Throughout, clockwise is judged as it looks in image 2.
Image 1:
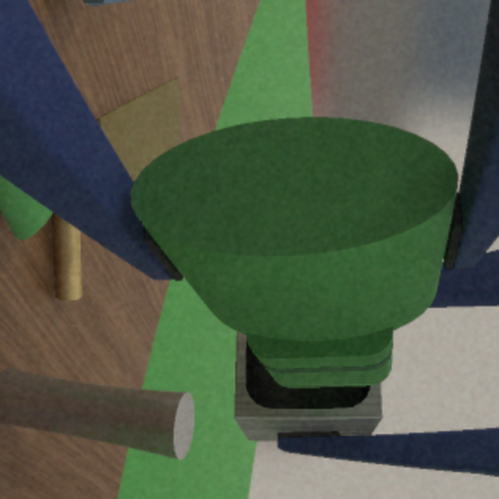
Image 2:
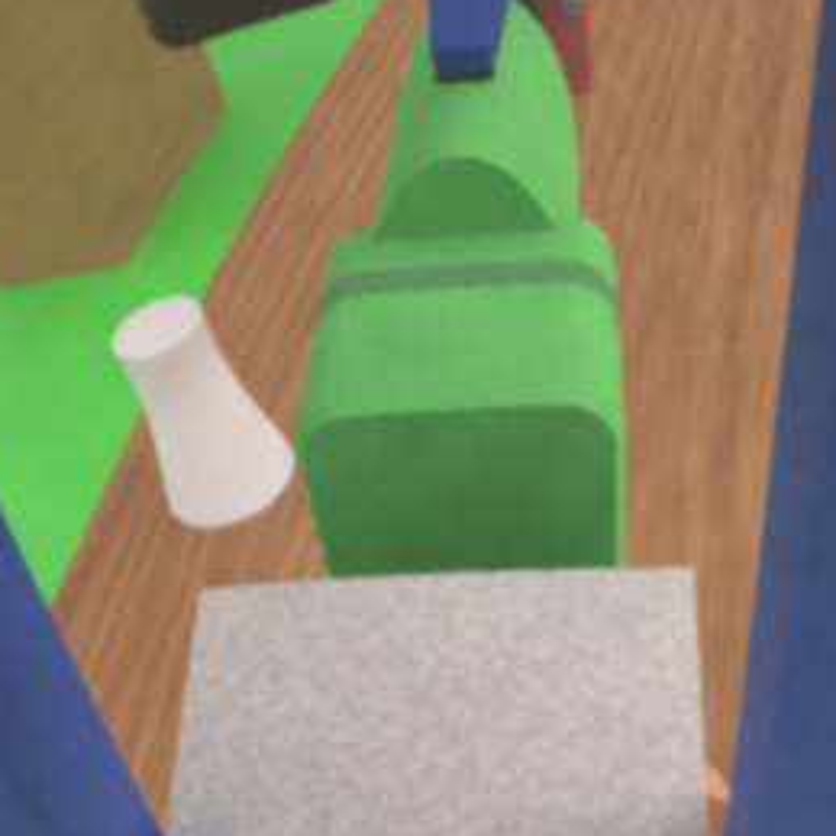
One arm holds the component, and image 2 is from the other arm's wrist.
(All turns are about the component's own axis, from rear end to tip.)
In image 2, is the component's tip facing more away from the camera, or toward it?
toward
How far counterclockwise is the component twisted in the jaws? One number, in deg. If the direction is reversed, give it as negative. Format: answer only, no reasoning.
0
